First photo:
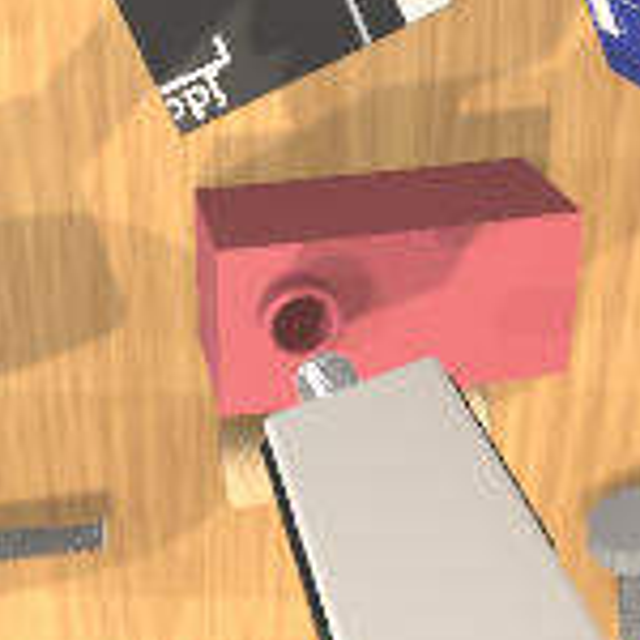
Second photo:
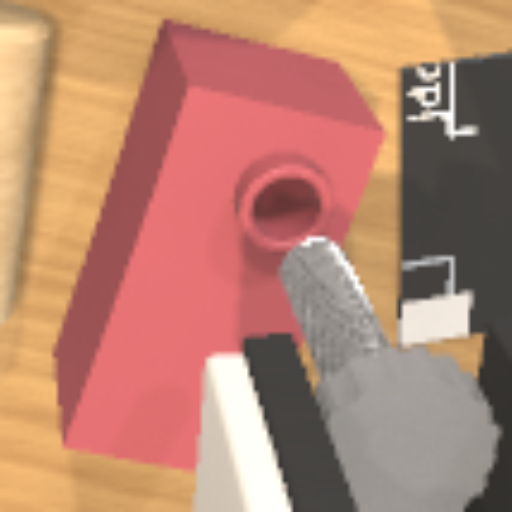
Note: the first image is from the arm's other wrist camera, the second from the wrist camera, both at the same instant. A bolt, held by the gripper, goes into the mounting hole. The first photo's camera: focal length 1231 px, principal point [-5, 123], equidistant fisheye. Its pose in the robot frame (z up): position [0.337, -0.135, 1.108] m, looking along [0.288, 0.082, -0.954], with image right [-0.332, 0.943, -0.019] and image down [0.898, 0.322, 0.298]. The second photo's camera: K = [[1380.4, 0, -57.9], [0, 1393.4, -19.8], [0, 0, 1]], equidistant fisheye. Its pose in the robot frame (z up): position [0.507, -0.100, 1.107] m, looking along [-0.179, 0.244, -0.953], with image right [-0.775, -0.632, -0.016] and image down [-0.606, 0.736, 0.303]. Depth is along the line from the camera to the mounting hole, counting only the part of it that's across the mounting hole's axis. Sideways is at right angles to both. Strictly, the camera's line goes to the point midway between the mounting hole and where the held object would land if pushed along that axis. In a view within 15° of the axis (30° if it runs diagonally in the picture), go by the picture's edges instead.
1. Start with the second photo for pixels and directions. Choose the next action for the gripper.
It's lined up and straight, so slide it straight in.
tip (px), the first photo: [325, 378]
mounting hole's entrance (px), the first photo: [303, 326]
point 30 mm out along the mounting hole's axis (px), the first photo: [344, 416]
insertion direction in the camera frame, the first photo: [0.02, -0.30, 0.95]
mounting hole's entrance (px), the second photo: [287, 211]
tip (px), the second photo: [313, 267]
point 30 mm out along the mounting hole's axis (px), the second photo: [333, 314]
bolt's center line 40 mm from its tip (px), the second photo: [386, 434]
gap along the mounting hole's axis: 17.9 mm
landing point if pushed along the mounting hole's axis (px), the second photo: [287, 209]
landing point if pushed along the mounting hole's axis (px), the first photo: [302, 327]
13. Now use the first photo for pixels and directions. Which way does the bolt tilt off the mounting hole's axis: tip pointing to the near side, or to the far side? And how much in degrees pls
Hard to tell from this view: somewhere between 10° to the near side and 25° to the far side. A closer look or another angle would help.
